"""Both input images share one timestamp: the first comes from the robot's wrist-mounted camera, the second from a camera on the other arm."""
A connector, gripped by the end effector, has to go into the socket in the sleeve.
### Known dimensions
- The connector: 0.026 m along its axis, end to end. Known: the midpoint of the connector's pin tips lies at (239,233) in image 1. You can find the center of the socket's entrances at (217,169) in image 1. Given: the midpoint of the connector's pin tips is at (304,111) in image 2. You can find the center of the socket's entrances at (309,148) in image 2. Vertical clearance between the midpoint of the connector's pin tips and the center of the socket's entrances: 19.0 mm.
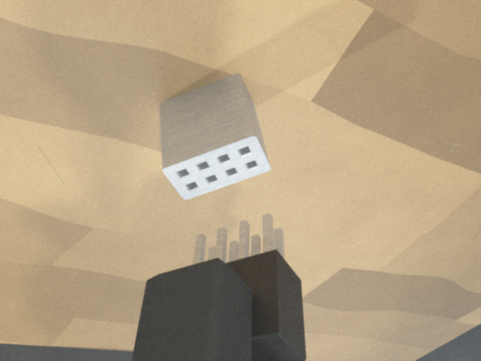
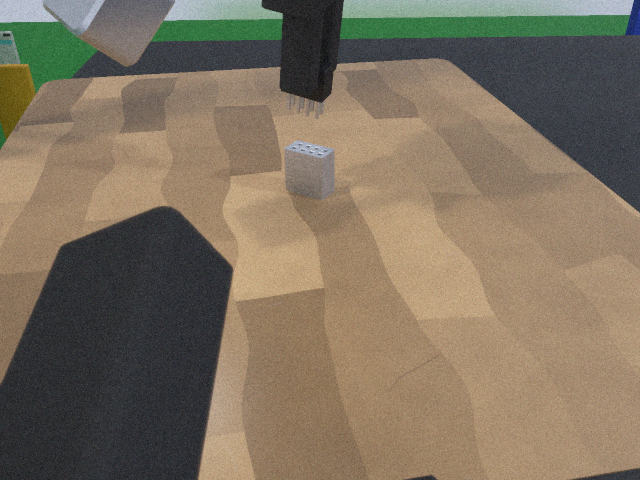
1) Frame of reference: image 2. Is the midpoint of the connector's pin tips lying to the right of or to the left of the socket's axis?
left
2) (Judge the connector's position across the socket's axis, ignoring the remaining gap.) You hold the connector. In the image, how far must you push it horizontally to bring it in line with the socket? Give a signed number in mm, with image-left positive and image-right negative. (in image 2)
-2.0 mm
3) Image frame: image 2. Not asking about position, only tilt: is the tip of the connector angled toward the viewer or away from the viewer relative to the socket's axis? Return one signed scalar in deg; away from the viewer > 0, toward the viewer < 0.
9
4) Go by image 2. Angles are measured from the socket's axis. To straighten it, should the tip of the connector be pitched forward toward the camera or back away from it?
The tip should be pitched forward toward the camera.
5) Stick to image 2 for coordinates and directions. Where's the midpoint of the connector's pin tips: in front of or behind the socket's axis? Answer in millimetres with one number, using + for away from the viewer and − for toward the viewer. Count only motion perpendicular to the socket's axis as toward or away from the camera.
1.3
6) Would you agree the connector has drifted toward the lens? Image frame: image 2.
No
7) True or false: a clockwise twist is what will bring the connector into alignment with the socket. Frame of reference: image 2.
True
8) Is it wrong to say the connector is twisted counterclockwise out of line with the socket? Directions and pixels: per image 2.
No
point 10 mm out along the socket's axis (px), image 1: (223,203)
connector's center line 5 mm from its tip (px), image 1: (238,253)
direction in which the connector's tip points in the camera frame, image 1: [0.03, -0.74, 0.68]
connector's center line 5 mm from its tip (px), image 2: (305,102)
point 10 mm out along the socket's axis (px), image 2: (309,130)
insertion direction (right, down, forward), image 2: [0.00, 0.85, 0.53]
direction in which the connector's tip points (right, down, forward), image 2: [-0.08, 0.75, 0.66]
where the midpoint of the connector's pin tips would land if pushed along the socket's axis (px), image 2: (305,147)
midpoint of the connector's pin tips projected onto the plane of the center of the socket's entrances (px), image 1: (227,166)
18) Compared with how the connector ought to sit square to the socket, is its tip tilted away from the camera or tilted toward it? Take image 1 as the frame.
Away from the camera
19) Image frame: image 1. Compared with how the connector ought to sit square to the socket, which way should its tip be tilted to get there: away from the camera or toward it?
Toward it
